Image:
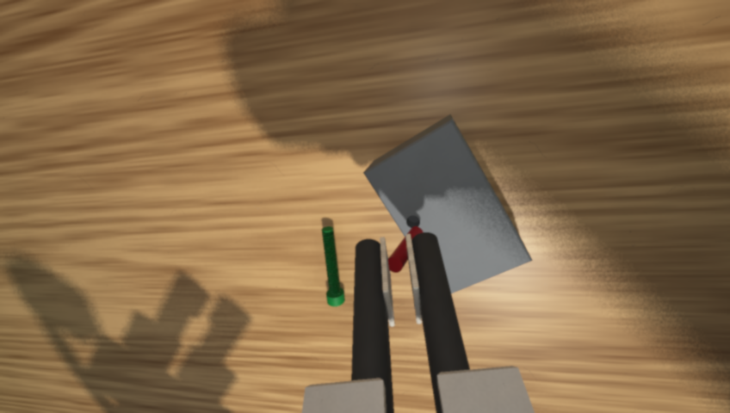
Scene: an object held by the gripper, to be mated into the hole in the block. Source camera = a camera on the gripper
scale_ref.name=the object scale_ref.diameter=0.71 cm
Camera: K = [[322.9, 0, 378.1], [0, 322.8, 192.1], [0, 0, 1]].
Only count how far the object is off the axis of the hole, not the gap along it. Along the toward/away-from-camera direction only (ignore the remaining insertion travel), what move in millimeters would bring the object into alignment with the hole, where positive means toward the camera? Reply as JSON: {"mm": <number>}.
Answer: {"mm": 2.2}

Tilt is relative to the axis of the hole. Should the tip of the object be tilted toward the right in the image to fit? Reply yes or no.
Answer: no

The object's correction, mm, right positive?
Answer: -2.7 mm

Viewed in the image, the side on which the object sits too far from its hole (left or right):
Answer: Right

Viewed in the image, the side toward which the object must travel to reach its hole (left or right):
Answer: Left
